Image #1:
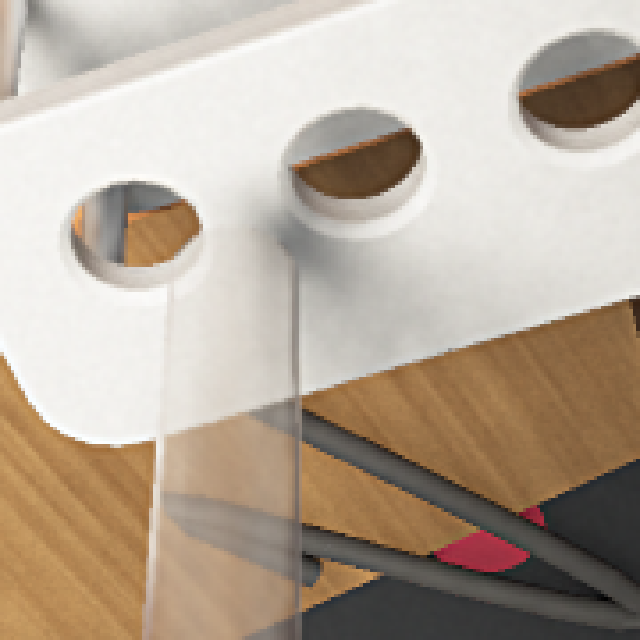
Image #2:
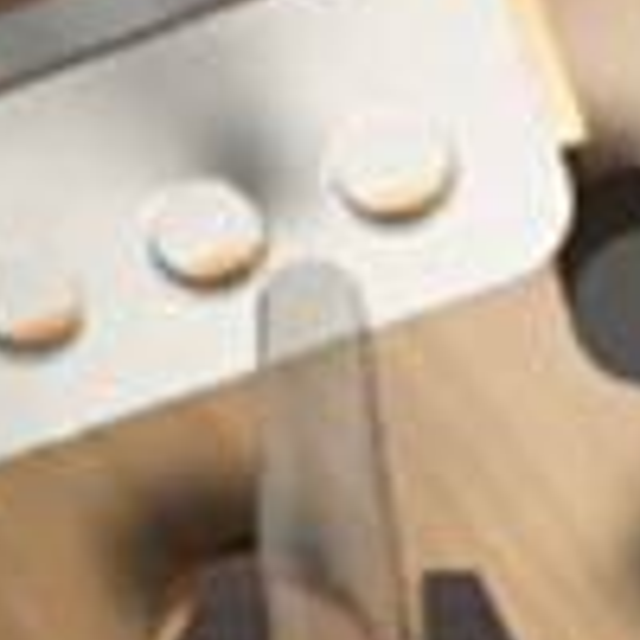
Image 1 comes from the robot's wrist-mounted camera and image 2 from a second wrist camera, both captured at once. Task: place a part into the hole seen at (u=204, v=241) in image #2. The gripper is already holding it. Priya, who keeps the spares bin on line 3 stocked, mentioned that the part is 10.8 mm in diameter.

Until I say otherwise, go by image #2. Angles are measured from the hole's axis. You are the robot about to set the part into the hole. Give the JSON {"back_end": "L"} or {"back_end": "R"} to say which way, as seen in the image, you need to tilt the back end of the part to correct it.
{"back_end": "L"}
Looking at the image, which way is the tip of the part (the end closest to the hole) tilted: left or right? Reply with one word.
left
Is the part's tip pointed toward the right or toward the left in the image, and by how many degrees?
Toward the left, 2°
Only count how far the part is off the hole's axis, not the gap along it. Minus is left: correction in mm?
-11 mm
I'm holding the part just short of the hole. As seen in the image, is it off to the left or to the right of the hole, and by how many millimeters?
To the right, 11 mm
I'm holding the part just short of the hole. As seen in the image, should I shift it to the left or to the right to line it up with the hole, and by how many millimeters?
To the left, 11 mm
